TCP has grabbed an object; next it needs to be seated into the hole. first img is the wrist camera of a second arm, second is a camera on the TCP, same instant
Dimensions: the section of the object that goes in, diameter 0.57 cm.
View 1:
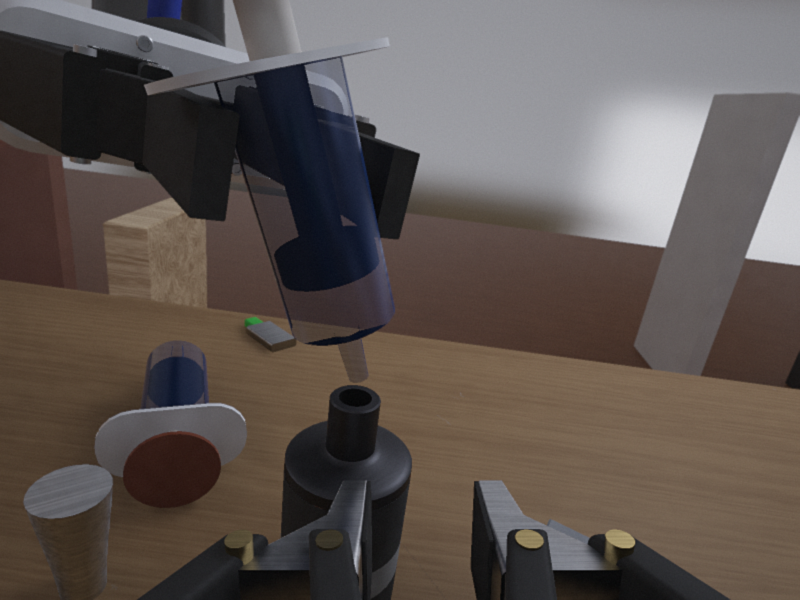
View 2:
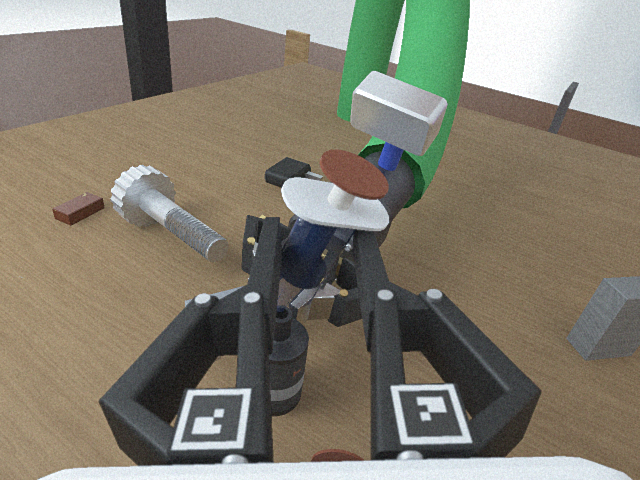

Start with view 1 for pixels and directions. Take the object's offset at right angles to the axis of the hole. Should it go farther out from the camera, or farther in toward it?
Farther in toward the camera, 1.7 mm.
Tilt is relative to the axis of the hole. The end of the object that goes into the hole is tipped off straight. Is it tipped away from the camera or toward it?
away
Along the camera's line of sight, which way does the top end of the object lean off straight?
Toward the camera
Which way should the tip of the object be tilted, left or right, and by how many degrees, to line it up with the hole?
Left, 17 degrees
